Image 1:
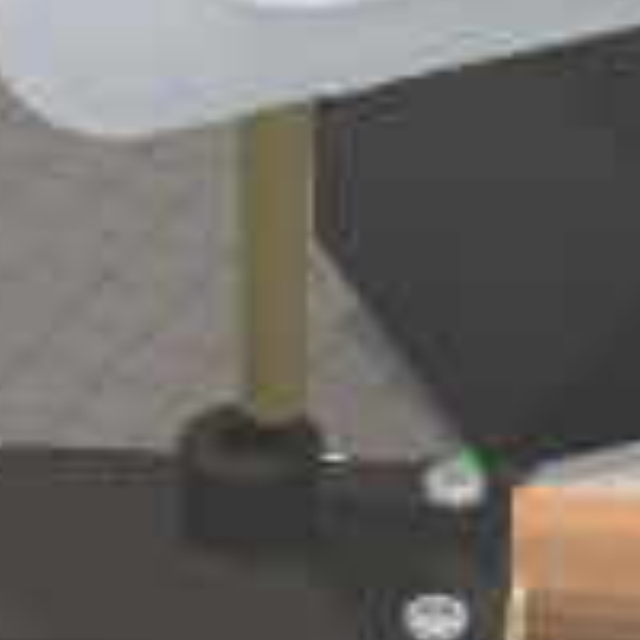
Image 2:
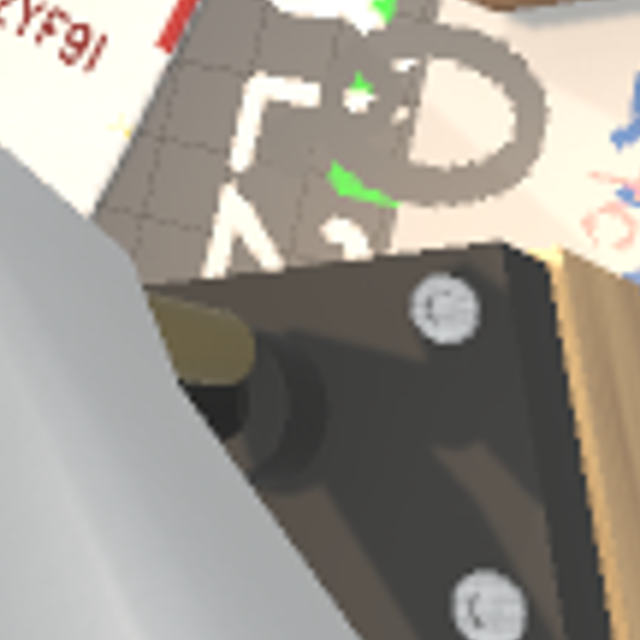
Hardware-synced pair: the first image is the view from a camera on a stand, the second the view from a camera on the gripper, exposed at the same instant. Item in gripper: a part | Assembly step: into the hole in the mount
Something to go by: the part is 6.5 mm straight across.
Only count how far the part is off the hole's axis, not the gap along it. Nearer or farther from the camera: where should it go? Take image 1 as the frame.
nearer

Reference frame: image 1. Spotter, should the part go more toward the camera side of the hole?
Yes

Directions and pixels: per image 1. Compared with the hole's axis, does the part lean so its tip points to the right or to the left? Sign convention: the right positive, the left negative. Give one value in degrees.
0.0
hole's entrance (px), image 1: [249, 436]
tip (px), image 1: [273, 413]
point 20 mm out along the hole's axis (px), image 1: [248, 252]
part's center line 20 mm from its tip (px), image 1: [273, 230]
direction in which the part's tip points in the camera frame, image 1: [0.04, 0.81, 0.58]
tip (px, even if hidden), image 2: [226, 349]
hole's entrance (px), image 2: [211, 400]
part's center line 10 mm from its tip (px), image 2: [174, 339]
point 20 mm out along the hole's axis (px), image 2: [100, 384]
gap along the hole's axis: 0 mm
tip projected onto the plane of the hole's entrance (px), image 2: [226, 349]
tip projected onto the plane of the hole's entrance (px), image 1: [273, 415]

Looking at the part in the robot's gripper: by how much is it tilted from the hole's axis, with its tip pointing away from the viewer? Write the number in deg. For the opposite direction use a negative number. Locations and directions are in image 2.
0.0
